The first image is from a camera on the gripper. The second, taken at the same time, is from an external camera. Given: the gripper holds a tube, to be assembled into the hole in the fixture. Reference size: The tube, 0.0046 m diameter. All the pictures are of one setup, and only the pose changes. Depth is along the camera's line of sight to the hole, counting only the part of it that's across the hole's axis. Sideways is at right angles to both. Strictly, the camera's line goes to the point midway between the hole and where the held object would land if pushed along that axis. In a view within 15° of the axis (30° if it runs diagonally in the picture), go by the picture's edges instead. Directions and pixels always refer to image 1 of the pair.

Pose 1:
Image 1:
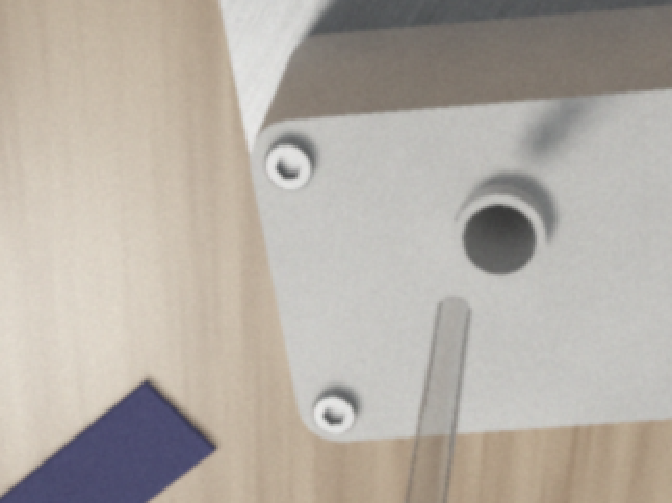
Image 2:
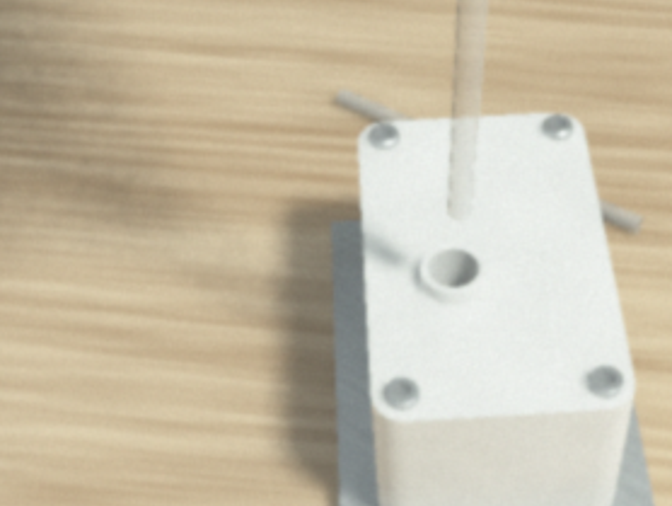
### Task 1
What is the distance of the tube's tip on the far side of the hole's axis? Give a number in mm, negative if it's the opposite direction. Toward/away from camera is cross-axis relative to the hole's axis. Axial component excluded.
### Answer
1.5
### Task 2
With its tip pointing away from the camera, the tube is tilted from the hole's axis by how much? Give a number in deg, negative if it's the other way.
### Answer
-2
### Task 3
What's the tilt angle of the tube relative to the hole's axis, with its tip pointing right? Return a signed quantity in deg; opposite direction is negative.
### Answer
1
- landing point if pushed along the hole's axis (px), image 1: (461, 246)
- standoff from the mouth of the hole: 20.7 mm

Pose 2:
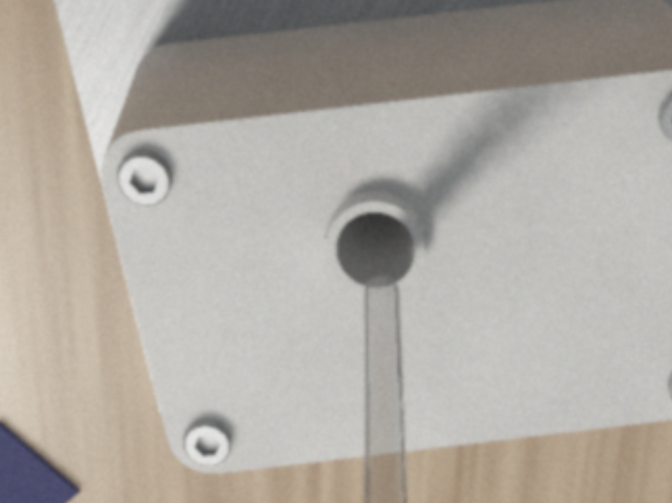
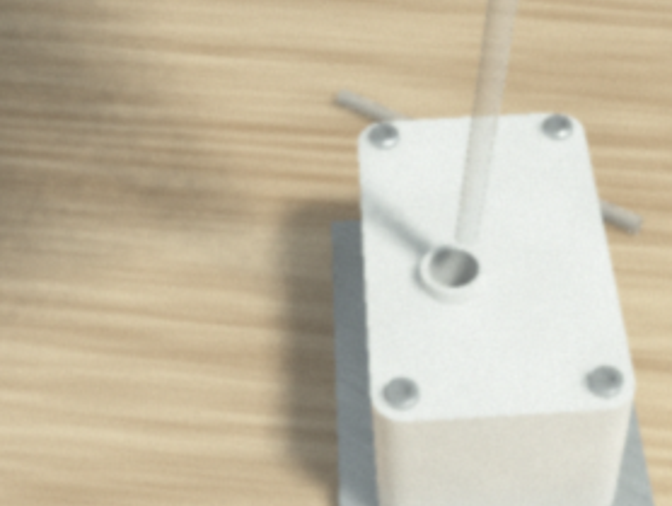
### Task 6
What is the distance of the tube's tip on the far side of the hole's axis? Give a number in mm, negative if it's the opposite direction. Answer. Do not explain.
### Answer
2.3
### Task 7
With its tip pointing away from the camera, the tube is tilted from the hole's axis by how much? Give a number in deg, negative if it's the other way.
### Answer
-5
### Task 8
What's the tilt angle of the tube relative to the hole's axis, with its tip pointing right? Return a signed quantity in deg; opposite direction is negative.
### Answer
0
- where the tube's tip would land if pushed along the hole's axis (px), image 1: (381, 267)
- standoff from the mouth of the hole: 7.9 mm

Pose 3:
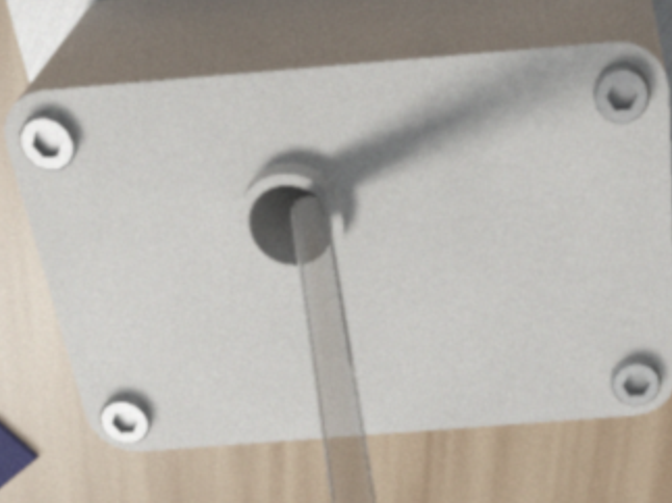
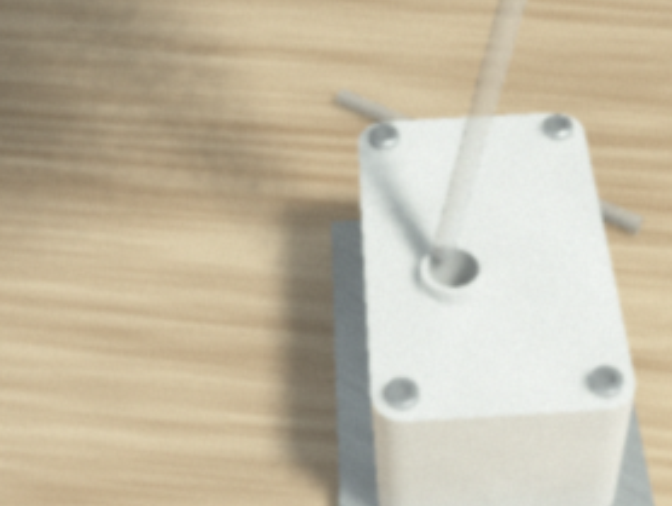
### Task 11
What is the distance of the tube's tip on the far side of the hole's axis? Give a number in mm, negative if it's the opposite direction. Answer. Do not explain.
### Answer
-2.9
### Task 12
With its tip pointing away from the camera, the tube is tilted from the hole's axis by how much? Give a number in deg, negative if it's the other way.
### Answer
-8
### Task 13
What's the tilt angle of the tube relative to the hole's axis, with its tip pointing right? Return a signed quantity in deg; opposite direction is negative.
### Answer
-14
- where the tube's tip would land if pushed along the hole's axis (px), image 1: (311, 208)
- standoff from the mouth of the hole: 1.3 mm

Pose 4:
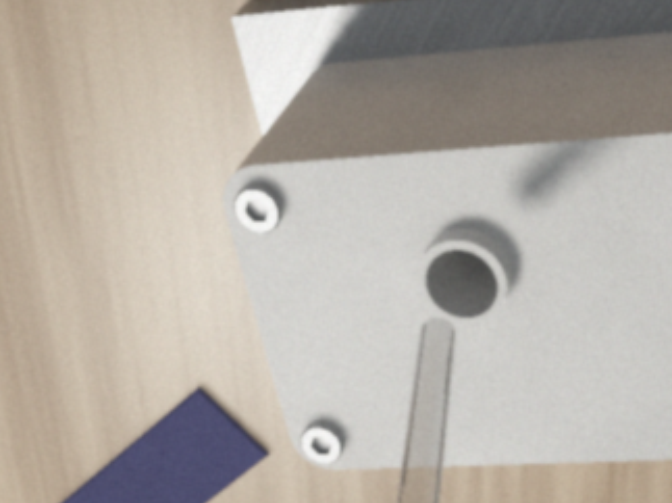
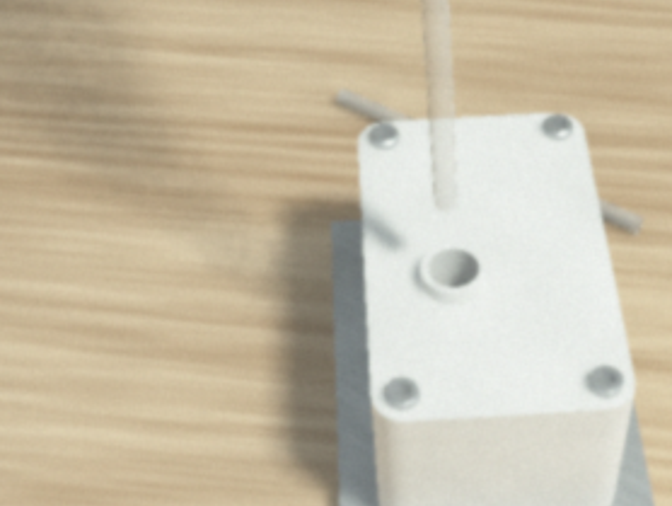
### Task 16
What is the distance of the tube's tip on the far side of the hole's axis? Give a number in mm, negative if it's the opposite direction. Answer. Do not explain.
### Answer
-1.6
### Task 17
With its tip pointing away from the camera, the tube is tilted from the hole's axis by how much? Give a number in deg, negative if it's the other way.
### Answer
8
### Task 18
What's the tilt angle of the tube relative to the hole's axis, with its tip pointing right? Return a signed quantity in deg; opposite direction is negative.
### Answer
-8
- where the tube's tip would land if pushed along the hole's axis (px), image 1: (465, 274)
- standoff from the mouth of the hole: 16.6 mm

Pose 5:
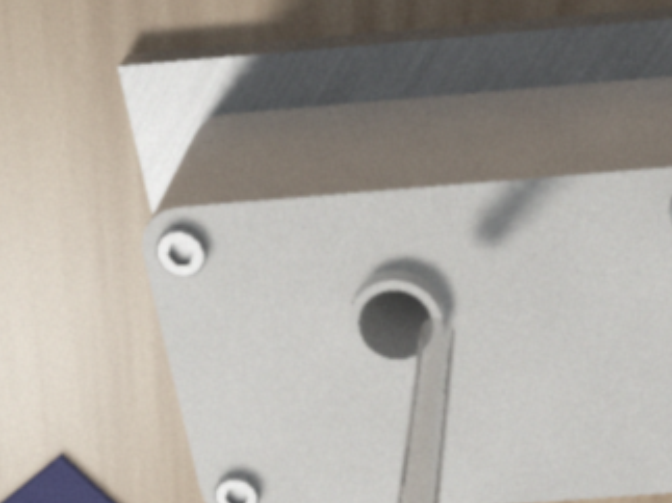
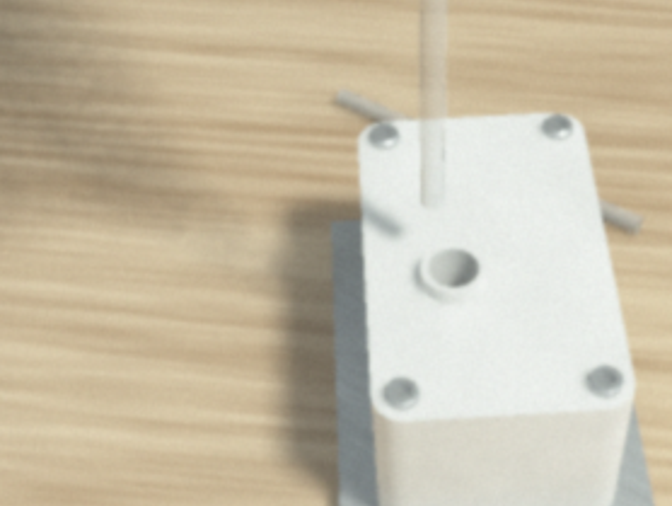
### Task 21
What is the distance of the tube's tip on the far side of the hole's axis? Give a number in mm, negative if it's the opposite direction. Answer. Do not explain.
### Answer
-5.2
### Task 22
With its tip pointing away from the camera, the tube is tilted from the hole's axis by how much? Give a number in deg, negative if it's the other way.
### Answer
0
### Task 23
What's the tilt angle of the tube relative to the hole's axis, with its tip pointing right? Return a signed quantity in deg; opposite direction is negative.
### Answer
0
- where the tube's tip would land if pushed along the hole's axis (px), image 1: (442, 296)
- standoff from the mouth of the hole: 11.6 mm
